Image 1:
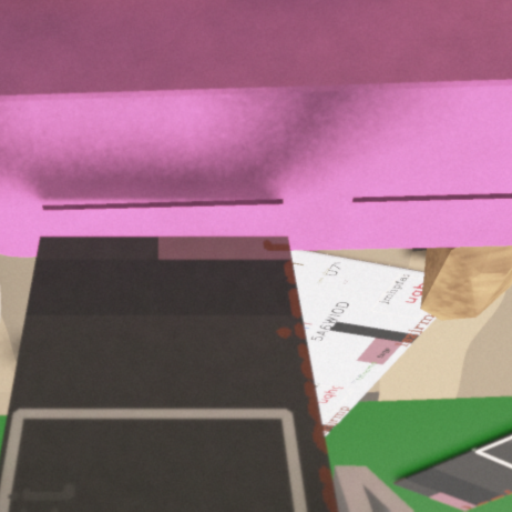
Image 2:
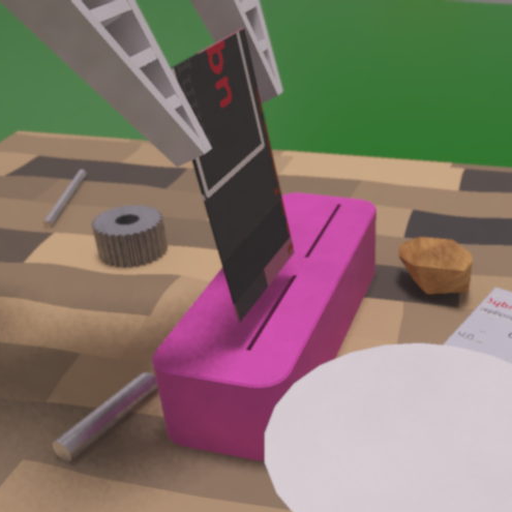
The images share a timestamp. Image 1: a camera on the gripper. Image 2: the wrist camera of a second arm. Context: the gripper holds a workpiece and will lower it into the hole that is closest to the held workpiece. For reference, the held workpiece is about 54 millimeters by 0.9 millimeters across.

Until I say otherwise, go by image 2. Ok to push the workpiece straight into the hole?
Not yet. Swing the workpiece's back end 8.6° right and 4.5° toward the camera, pivoting on its tip. Turn it 2.7° counterclockwise, as seen from its back end. Shift the workpiece 1 mm right and 1 mm toward the camera. Then push it straight in.
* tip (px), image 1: x=164, y=236
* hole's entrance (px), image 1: x=162, y=204
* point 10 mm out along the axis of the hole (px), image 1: x=161, y=238
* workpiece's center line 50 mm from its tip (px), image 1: x=164, y=430
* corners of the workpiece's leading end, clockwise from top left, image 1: x=46, y=235, x=281, y=235, x=281, y=238, x=46, y=238
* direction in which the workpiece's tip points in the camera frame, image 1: [0.00, -0.63, 0.78]
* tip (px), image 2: x=268, y=285
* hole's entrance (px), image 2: x=273, y=310
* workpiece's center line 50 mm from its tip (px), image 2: x=236, y=157
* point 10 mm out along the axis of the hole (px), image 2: x=271, y=287
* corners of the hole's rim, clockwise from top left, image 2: x=292, y=275, x=297, y=276, x=250, y=349, x=246, y=349
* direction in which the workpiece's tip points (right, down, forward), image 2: [0.17, 0.81, 0.56]
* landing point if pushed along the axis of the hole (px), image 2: x=270, y=308
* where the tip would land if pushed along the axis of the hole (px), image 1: x=164, y=200
